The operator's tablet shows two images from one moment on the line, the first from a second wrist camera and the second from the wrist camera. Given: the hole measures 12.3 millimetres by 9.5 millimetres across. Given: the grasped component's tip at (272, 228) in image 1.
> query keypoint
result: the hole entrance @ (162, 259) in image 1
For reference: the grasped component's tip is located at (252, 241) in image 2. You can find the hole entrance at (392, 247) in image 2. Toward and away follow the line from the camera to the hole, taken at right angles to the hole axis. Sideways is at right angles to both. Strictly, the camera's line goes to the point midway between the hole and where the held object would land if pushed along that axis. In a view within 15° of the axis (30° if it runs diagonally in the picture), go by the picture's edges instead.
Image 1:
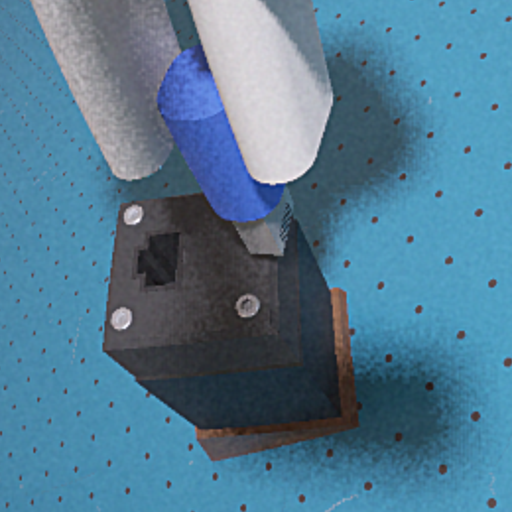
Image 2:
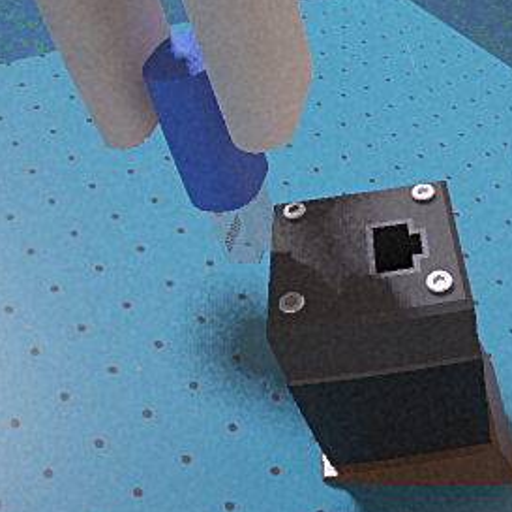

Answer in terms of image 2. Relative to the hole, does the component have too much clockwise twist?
Yes.

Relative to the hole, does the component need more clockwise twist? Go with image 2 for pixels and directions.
No.

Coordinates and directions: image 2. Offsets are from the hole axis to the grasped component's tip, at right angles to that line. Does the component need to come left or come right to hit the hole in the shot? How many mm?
Right, 25.9 mm

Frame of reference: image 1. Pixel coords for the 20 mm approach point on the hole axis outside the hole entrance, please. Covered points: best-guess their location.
(121, 205)

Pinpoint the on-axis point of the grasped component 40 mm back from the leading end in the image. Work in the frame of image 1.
(205, 86)

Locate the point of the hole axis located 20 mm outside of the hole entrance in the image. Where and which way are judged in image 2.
(376, 169)

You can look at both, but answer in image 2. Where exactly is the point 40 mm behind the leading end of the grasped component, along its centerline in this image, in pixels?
(189, 61)

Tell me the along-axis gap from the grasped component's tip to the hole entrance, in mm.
6.5 mm

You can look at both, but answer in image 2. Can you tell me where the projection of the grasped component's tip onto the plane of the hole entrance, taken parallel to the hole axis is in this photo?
(261, 264)

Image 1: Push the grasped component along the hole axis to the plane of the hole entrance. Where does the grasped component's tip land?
(281, 245)
